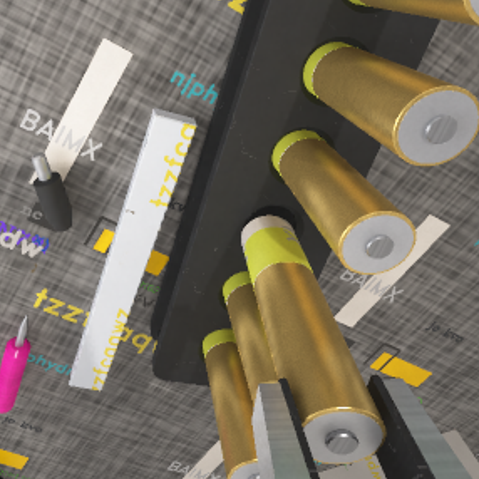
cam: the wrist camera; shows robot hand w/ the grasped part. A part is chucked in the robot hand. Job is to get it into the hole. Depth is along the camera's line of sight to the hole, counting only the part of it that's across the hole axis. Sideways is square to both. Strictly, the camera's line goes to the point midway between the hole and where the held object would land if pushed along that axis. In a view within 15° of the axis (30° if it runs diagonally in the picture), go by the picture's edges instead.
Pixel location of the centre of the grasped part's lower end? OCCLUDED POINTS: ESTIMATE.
(267, 236)
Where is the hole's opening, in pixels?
(272, 230)
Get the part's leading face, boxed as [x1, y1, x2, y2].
[240, 215, 293, 257]
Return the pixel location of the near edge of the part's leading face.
(257, 217)
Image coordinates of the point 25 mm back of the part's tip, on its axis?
(286, 290)
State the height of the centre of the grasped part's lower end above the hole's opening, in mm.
5
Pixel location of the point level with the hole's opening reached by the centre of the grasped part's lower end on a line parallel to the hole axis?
(262, 227)
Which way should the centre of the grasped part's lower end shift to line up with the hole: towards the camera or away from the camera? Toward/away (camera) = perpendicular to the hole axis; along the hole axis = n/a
away
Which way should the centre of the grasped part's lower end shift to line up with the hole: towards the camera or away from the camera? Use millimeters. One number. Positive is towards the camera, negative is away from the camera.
-3
